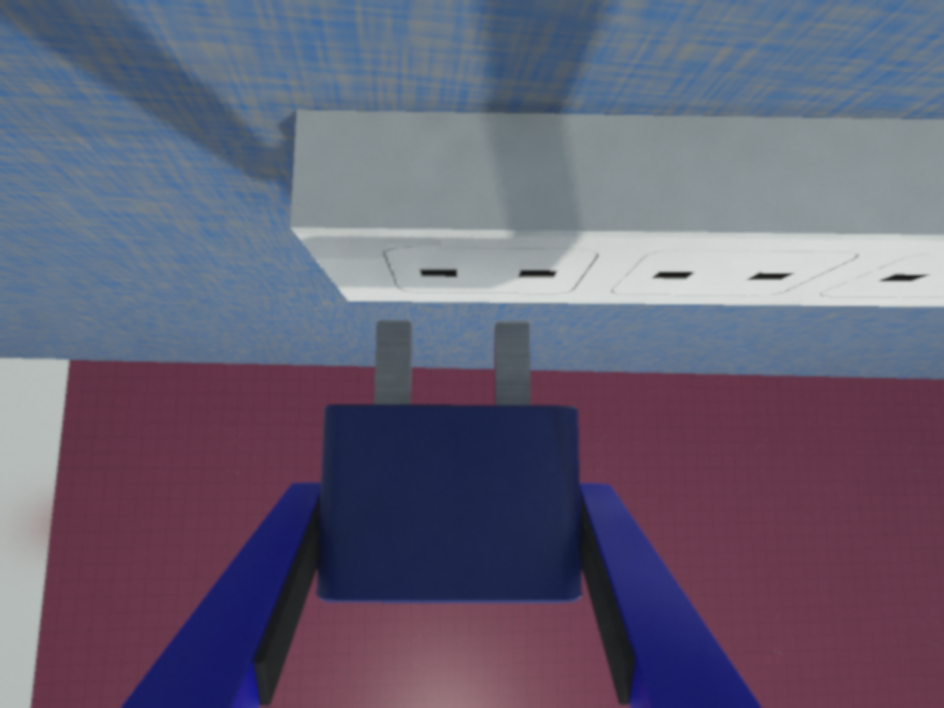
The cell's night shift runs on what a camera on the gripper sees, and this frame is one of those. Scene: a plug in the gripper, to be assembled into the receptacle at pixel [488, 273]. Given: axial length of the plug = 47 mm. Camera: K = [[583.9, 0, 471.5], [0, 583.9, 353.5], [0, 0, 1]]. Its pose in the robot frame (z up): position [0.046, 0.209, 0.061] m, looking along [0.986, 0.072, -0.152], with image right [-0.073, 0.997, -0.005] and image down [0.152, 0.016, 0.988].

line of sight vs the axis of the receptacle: 73°
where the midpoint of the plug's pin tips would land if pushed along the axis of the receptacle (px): (454, 246)
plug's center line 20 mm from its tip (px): (452, 429)
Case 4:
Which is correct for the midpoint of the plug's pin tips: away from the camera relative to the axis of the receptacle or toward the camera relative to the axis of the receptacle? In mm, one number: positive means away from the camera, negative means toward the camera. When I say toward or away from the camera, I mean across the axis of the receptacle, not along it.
-18.0
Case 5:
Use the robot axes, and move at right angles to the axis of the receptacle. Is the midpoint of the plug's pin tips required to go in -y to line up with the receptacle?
no
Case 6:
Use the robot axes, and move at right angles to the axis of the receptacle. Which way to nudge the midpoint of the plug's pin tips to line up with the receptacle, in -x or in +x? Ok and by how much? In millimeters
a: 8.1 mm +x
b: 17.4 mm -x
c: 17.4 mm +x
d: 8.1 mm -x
c
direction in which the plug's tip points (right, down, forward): [0.01, -0.99, 0.15]
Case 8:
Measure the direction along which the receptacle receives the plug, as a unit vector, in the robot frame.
[0.00, 0.00, -1.00]
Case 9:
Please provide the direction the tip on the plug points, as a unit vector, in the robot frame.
[0.00, 0.00, -1.00]
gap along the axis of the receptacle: 14.9 mm
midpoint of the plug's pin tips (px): (453, 322)
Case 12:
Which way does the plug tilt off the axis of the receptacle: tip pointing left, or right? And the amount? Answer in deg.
0°
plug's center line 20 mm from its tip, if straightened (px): (452, 429)
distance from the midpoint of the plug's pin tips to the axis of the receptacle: 19.3 mm
